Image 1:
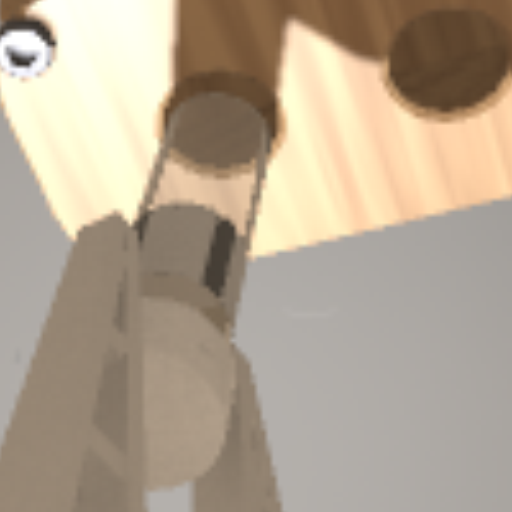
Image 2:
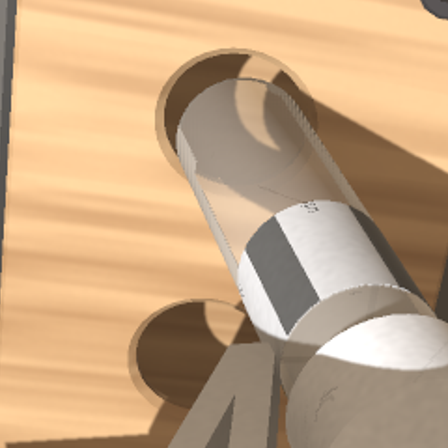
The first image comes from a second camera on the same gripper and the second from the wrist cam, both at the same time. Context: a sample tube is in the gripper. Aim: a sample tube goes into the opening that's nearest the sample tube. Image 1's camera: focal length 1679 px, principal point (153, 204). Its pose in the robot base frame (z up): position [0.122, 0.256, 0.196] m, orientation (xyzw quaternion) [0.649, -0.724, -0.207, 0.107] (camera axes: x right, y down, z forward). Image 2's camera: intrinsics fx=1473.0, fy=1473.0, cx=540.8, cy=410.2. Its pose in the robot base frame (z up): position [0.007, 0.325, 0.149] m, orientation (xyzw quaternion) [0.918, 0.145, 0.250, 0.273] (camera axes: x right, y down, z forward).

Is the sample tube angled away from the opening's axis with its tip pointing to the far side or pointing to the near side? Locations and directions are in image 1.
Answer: Far side

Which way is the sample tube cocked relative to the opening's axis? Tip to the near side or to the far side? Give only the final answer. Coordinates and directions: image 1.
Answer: Far side

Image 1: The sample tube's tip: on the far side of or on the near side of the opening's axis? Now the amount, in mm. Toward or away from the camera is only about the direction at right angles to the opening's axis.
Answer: Near side, 0.1 mm

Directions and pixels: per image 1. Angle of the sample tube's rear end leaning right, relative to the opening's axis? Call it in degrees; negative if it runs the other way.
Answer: -6.1

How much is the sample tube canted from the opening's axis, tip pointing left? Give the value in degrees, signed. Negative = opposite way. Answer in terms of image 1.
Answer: -6.1
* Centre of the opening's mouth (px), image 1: (220, 125)
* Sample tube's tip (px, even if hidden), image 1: (219, 137)
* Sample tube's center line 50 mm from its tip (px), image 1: (145, 403)
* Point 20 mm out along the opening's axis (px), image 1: (217, 240)
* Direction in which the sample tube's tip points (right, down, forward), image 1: [0.15, -0.47, 0.87]
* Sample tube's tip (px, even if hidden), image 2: (239, 135)
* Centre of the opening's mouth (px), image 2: (237, 124)
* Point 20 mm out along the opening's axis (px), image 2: (242, 229)
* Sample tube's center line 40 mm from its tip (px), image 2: (368, 368)
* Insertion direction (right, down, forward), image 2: [-0.19, -0.57, 0.80]
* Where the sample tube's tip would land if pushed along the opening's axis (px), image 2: (239, 124)
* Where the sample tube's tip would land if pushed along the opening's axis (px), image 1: (219, 124)

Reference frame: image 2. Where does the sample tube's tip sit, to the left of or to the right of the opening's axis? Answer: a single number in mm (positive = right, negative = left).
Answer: 0.2
